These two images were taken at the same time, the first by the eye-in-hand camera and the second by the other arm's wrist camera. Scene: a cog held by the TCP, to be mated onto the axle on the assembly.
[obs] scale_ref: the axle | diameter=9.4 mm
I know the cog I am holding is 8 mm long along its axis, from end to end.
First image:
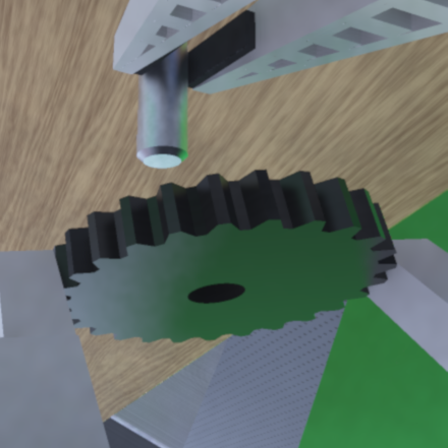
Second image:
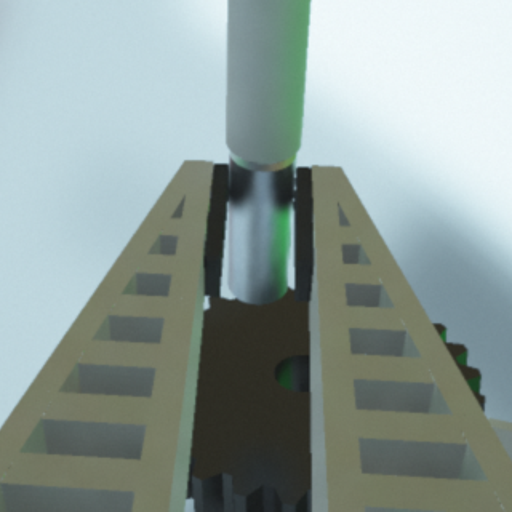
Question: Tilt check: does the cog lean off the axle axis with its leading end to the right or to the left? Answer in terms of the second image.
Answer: Left

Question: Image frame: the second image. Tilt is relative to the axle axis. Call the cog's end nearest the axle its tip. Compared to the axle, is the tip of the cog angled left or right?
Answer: Left.

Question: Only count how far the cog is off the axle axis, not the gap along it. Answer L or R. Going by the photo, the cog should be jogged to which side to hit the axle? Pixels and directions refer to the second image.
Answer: L

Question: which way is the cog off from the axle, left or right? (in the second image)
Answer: right

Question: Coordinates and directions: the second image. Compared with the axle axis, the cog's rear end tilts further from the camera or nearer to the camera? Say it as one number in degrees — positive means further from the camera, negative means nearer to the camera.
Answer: -12

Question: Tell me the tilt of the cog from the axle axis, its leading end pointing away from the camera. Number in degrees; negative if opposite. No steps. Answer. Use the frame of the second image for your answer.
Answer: 12

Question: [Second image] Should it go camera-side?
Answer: No.

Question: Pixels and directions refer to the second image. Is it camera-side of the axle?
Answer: Yes.

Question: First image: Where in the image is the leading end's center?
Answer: [207, 250]

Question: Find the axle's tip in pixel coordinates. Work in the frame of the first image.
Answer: [162, 161]

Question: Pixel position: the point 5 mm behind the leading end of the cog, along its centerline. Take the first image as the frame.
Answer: [212, 276]

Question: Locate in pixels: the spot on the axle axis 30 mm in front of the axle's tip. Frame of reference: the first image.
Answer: [160, 319]

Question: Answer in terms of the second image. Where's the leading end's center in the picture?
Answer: [303, 373]

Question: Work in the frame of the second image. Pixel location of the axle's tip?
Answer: [257, 288]

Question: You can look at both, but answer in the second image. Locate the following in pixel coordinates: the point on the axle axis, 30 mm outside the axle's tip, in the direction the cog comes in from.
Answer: [252, 412]

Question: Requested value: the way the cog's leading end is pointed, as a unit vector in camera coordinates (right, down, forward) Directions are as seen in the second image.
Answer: [-0.04, -0.93, -0.37]

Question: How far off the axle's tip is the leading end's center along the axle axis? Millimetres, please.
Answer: 16.6 mm

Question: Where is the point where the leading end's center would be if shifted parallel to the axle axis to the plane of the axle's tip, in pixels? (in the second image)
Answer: [310, 300]

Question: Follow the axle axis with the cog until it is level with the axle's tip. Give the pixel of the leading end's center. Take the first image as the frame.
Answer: [205, 166]
